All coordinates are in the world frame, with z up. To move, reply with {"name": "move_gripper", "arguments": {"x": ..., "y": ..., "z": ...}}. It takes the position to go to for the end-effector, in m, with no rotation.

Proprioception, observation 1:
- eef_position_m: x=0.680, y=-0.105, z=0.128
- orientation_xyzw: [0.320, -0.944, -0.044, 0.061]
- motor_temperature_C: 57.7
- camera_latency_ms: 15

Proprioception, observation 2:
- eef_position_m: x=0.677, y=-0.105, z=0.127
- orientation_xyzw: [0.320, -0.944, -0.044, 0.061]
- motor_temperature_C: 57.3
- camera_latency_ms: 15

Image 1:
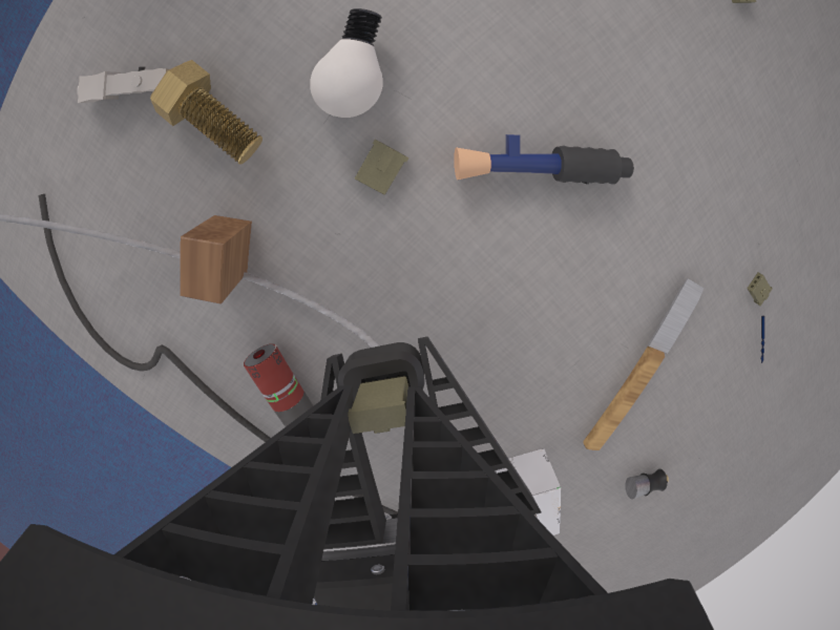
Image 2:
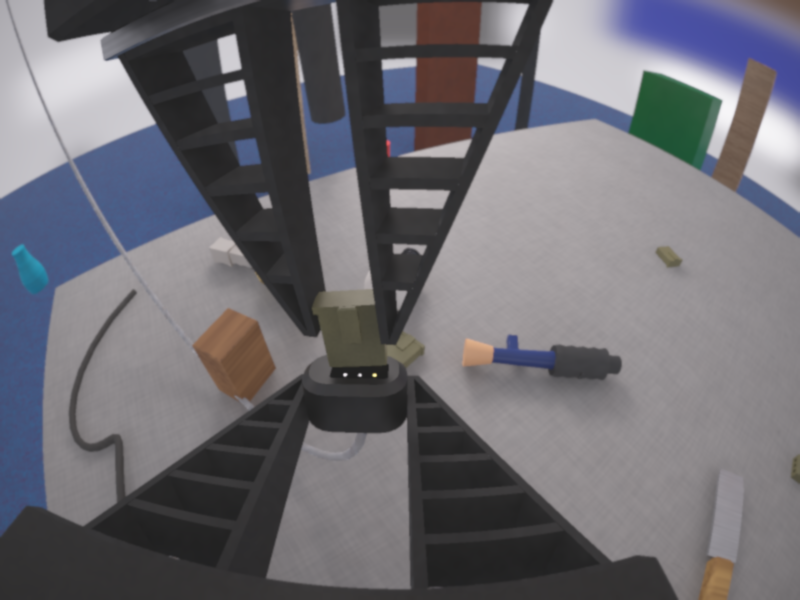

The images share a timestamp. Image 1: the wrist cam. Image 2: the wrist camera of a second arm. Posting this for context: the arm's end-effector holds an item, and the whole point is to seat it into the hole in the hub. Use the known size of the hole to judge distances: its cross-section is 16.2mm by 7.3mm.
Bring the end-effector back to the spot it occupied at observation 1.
{"name": "move_gripper", "arguments": {"x": 0.680, "y": -0.105, "z": 0.128}}
